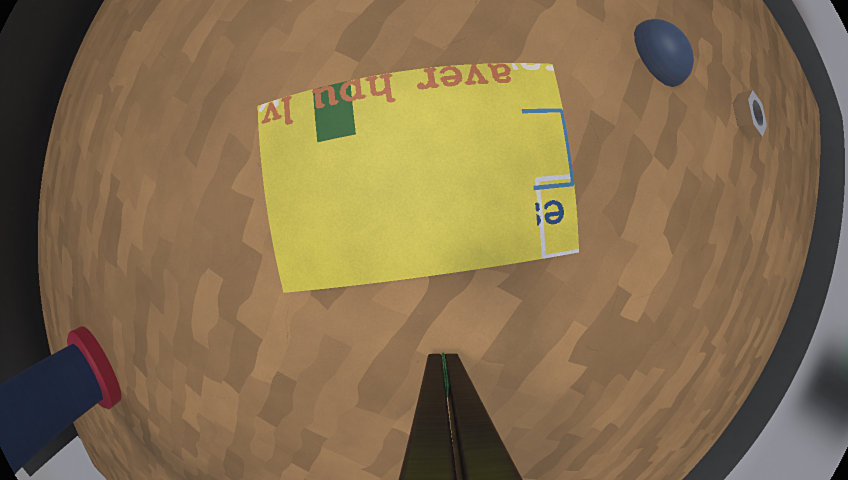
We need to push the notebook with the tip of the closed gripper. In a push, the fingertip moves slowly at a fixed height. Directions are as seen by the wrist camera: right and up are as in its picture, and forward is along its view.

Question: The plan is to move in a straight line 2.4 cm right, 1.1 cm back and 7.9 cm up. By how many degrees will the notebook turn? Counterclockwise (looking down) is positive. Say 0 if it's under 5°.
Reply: 24

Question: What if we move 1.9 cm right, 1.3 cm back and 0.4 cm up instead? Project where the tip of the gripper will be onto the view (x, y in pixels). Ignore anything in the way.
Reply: (487, 360)

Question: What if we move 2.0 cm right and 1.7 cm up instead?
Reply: (486, 323)
